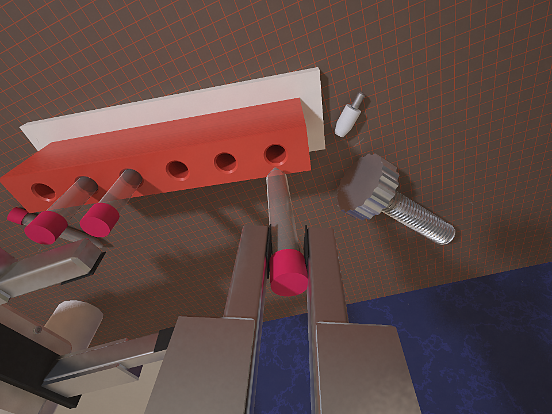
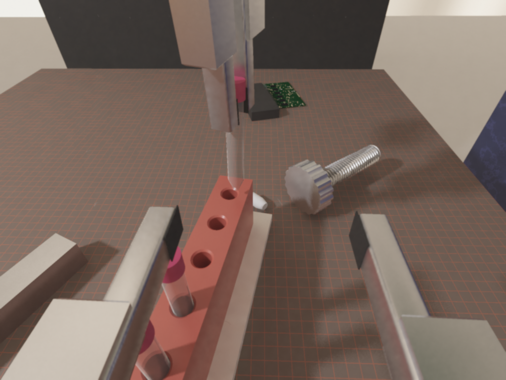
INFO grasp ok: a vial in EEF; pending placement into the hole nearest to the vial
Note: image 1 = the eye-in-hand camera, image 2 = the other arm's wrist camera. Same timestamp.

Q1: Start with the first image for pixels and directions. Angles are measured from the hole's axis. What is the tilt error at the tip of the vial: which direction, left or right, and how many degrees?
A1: Left, 4°
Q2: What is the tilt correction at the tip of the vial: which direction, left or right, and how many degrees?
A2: Right, 4°
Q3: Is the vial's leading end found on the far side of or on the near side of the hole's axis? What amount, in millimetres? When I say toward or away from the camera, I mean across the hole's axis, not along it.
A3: far side, 6 mm
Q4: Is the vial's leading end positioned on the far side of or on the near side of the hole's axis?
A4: far side
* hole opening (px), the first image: (275, 155)
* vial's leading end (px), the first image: (275, 169)
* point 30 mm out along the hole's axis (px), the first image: (276, 185)
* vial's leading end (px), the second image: (236, 189)
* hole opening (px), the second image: (229, 193)
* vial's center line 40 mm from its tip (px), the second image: (235, 139)
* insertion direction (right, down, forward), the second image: [0.01, 0.74, 0.67]
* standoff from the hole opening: 6 mm
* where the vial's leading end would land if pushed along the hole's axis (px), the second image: (236, 195)
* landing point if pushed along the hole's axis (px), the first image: (275, 164)
